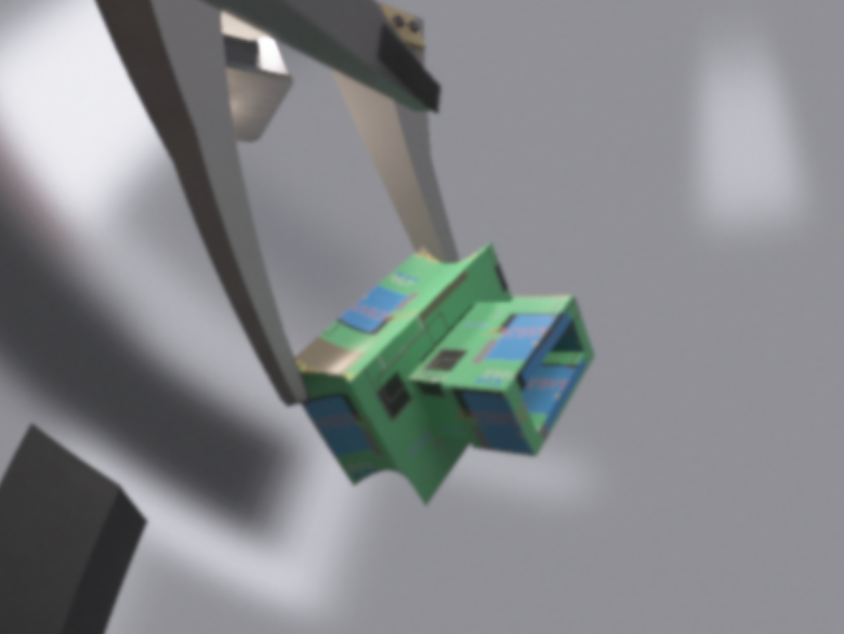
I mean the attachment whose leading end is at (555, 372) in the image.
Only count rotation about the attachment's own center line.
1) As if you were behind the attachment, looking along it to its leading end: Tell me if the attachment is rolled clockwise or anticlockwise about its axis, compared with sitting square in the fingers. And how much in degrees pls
25 degrees clockwise

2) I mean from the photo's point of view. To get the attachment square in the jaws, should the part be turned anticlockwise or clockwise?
Clockwise

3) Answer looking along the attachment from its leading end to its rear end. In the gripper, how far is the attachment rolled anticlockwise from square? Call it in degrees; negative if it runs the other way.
+25

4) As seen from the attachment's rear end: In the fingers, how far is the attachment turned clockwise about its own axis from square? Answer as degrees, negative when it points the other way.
+25
